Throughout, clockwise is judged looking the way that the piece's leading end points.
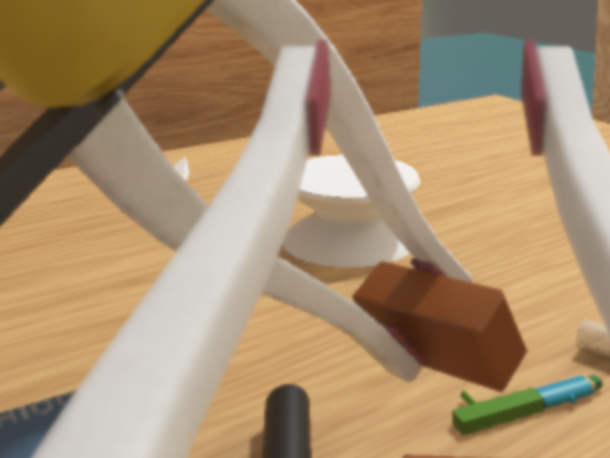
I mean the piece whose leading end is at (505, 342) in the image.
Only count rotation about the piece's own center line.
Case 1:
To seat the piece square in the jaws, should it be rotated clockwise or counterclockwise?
clockwise
